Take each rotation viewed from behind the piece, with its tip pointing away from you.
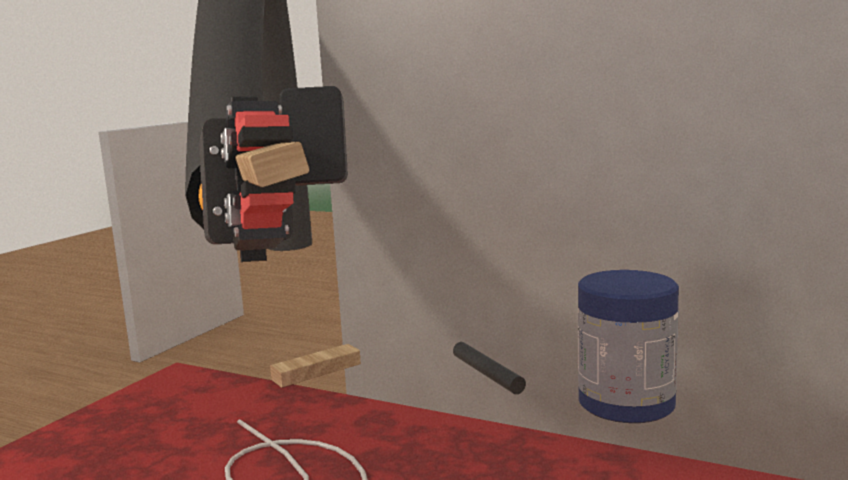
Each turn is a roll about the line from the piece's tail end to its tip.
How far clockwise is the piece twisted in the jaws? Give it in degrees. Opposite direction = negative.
16
